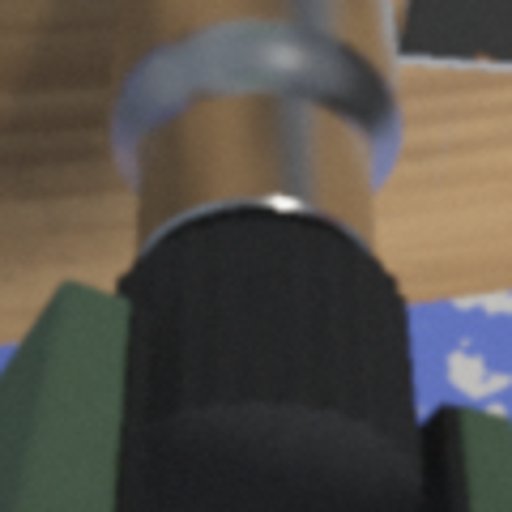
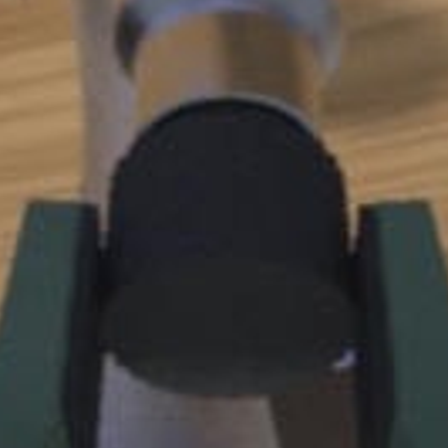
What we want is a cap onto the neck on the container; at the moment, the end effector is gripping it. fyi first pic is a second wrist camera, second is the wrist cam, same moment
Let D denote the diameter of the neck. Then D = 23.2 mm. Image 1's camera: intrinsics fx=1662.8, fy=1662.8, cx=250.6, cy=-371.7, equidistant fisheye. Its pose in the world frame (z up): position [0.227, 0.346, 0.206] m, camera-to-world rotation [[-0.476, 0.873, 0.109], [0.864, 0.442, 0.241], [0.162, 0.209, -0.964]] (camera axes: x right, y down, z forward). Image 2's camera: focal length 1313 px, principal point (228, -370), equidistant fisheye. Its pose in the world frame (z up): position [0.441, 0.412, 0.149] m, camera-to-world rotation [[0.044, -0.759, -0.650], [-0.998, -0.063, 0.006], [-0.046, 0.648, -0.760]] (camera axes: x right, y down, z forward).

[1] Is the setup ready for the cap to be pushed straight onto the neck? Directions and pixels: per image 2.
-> Yes. It's lined up and straight, so slide it straight on.

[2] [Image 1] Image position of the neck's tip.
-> (256, 286)

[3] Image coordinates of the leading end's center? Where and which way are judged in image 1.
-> (257, 323)

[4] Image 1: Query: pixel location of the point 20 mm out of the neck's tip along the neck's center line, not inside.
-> (256, 453)

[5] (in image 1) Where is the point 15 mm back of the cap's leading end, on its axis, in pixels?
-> (256, 450)

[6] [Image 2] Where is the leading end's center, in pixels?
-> (227, 193)

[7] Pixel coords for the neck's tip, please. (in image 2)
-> (227, 161)

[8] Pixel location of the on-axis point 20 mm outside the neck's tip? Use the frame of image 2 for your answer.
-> (227, 294)

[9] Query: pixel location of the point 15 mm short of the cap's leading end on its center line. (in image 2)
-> (228, 294)

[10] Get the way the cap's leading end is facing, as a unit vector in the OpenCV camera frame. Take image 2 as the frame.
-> [-0.01, -0.42, 0.91]

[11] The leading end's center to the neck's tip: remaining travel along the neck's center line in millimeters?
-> 5 mm

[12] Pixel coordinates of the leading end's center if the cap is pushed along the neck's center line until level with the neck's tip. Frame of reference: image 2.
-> (227, 162)

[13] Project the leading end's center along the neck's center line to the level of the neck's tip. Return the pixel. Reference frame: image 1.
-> (257, 285)

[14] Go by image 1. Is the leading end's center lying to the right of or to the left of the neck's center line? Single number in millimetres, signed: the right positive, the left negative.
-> 0

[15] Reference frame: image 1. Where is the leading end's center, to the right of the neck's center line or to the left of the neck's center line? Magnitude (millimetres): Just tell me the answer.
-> 0 mm
